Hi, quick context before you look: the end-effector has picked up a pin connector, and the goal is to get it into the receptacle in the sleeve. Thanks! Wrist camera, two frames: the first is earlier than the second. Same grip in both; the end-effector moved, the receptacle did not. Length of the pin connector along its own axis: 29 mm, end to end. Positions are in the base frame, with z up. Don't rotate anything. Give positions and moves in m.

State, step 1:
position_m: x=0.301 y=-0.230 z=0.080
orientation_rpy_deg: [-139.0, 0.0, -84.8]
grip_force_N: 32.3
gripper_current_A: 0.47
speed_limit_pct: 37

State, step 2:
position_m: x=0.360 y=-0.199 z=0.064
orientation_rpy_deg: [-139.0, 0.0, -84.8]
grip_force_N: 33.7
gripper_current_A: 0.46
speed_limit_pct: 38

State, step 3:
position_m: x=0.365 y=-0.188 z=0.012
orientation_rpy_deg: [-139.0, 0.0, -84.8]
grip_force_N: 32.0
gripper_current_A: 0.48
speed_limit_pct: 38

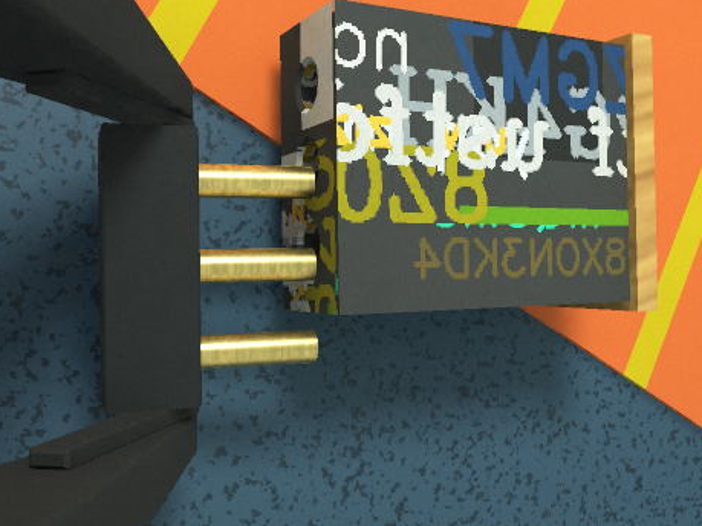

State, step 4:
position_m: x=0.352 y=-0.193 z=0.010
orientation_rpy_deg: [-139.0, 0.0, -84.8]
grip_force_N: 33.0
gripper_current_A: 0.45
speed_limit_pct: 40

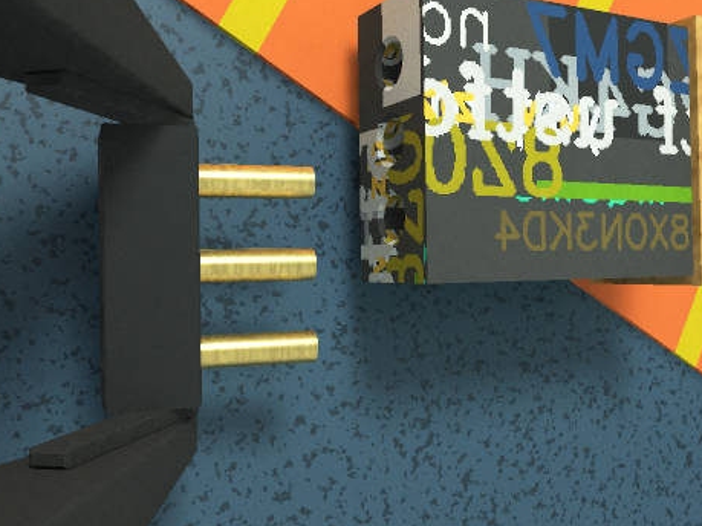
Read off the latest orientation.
[-139.0, 0.0, -84.8]
